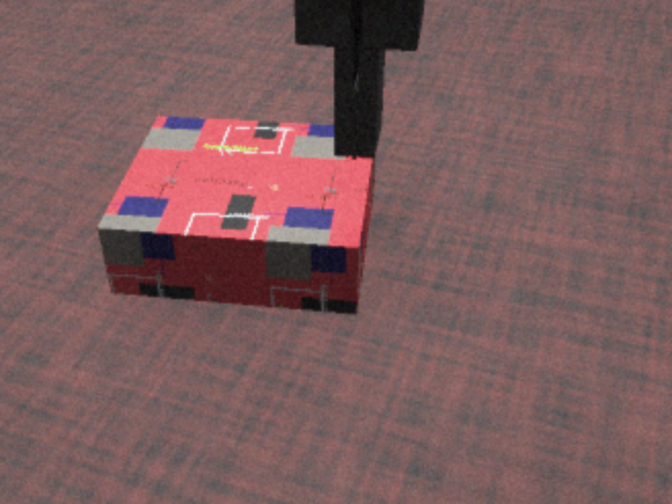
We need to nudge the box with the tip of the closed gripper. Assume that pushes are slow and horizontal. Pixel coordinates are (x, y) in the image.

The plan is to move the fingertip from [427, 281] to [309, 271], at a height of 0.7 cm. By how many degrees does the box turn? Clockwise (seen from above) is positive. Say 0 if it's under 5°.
10
